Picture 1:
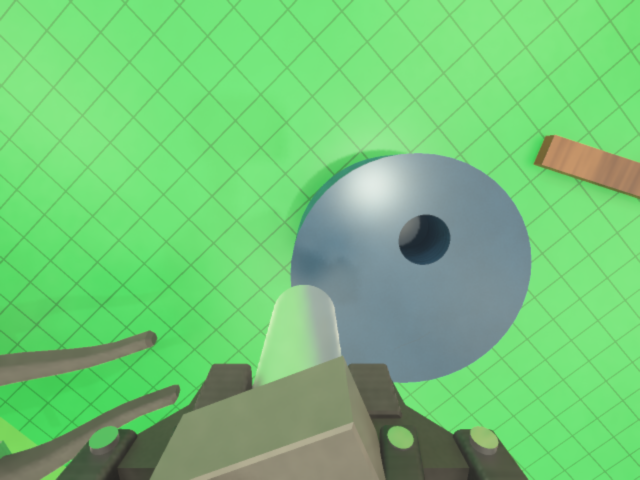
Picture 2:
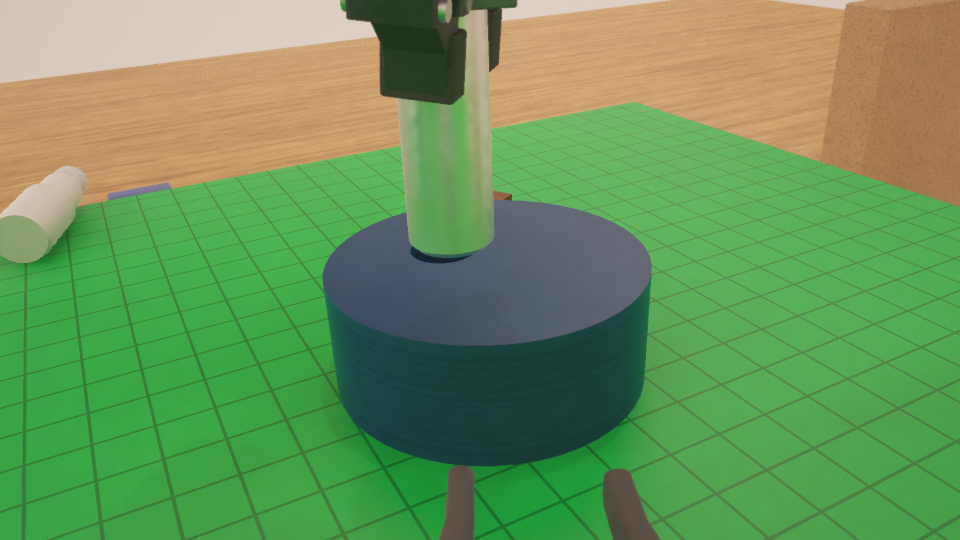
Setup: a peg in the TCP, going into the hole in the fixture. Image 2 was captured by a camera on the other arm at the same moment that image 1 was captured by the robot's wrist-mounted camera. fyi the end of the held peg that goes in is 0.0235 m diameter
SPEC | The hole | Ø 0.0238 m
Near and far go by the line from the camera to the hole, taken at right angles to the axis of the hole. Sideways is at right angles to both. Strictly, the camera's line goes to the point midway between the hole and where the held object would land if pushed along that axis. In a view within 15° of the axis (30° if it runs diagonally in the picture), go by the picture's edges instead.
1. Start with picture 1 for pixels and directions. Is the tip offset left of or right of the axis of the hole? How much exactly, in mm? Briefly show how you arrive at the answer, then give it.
Tip at [304, 311], hole at [424, 240]
Gap along the axis ≈ 28.7 mm
Pushed straight in, it lands at [306, 284]
Its miss has a component of 125.8 px left
Scale that way ≈ 2.16 px/mm
Offset = 125.8 / 2.16 = 58.2 mm
So: Left, 58.2 mm
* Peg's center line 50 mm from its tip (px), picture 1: [298, 404]
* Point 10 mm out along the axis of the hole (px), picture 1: [432, 245]
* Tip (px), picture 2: [452, 242]
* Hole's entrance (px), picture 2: [443, 248]
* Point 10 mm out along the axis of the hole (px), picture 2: [441, 223]
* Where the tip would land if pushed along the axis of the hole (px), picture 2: [457, 332]

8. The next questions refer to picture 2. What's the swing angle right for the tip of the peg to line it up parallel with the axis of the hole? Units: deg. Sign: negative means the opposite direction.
0

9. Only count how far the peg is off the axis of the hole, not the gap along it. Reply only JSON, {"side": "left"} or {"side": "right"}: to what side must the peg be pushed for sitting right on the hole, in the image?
{"side": "left"}

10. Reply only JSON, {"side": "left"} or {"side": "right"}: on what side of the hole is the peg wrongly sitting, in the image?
{"side": "right"}
